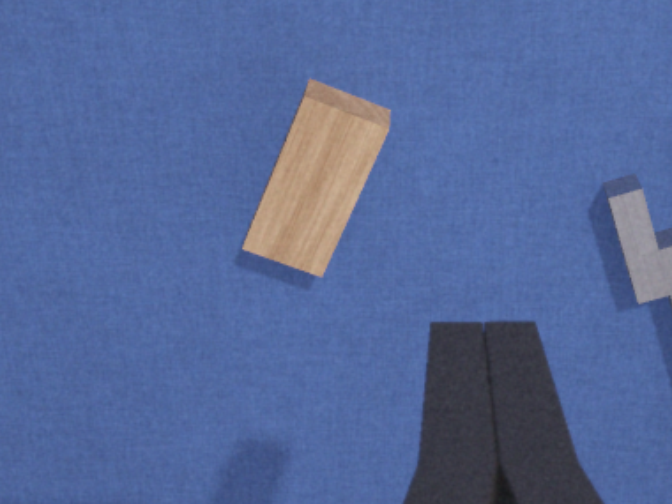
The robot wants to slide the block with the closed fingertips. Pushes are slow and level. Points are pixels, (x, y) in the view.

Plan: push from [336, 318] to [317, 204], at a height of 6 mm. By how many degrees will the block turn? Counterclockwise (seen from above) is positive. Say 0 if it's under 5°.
0
